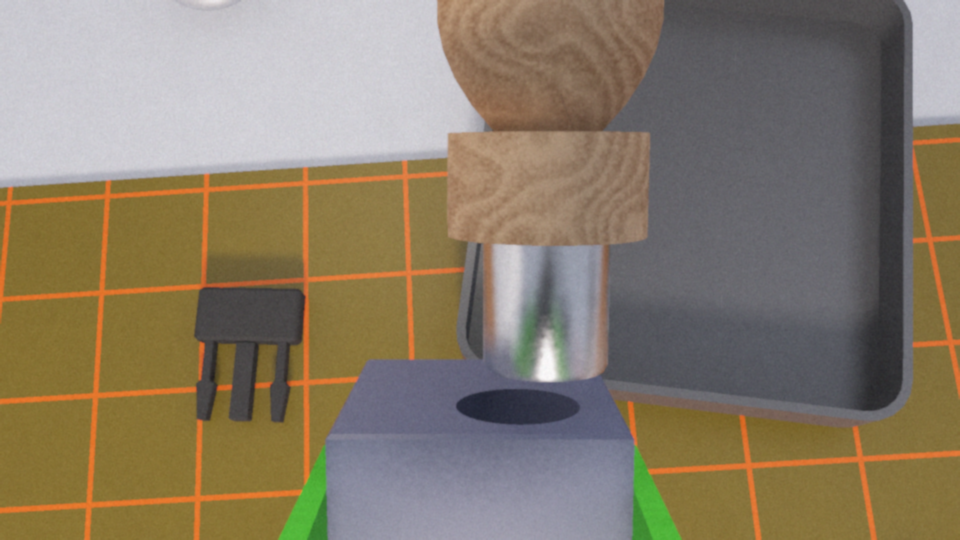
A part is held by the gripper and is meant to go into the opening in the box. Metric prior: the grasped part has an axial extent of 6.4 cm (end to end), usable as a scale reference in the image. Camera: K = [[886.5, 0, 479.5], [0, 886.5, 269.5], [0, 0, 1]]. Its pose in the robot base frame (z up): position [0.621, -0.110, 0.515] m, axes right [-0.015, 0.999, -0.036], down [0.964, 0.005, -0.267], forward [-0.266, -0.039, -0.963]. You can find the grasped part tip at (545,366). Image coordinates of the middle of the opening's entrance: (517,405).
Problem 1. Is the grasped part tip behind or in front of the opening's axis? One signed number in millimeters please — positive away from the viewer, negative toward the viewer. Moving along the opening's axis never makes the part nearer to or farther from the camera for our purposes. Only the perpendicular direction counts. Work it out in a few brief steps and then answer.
Tip at (545,366), opening at (517,405)
Gap along the axis ≈ 5.8 mm
Pushed straight in, it lands at (545,407)
Its miss has a component of 1.6 px toward the viewer
Scale that way ≈ 2.07 px/mm
Offset = 1.6 / 2.07 = 0.8 mm
So: -0.8
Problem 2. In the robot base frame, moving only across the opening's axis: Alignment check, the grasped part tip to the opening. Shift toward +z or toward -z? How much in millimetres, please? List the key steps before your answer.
Move to the right ≈ -3.8 mm, along [0.01, 1.00, 0.02]
Move away from the viewer ≈ 0.8 mm, along [-0.40, 0.02, -0.92]
z: -3.8 × 0.02 + 0.8 × -0.92 = -0.8 mm
So: -z, 0.8 mm
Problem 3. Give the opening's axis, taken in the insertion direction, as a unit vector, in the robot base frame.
[0.92, 0.00, -0.40]
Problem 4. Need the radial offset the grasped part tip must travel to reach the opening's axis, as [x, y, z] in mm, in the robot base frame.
[-0.3, -3.8, -0.8]
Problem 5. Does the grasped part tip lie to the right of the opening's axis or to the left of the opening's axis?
right
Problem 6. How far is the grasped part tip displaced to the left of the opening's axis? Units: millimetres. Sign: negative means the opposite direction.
-3.8
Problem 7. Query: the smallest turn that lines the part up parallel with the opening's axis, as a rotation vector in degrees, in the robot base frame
[0, 0, 0]
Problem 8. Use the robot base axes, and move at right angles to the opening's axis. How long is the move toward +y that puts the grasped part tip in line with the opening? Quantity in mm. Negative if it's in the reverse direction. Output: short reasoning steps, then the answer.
Move to the right ≈ -3.8 mm, along [0.01, 1.00, 0.02]
Move away from the viewer ≈ 0.8 mm, along [-0.40, 0.02, -0.92]
y: -3.8 × 1.0 + 0.8 × 0.02 = -3.8 mm
So: -3.8
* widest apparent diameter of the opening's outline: 124 px
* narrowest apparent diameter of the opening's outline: 36 px
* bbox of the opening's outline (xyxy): [456, 389, 580, 424]
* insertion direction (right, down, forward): [0.00, 0.99, 0.14]
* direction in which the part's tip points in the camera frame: [0.00, 0.99, 0.14]
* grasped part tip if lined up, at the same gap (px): (518,365)
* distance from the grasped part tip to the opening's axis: 3.9 mm
